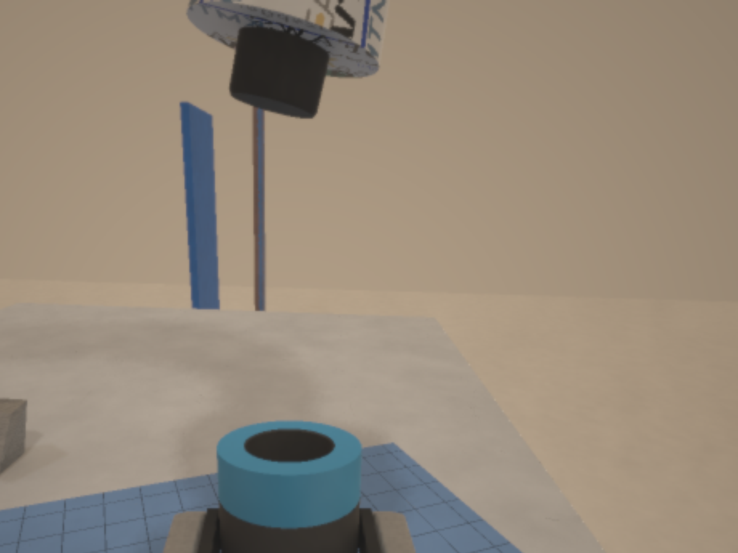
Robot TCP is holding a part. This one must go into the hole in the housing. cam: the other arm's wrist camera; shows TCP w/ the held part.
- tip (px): (272, 106)
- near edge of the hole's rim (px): (290, 461)
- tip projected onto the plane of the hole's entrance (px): (275, 442)
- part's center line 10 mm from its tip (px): (287, 30)
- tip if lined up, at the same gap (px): (289, 104)
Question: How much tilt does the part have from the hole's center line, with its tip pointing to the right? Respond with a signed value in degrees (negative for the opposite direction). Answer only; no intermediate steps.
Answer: -13.2
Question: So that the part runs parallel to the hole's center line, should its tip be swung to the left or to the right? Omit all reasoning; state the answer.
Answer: right
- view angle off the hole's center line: 68.3 deg
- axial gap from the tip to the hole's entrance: 54.7 mm
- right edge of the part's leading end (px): (313, 117)
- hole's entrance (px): (289, 444)
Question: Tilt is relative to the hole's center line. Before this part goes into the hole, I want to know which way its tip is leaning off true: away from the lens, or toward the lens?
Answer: Away from the lens
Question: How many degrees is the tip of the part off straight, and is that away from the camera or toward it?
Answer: 6.0°, away from the camera
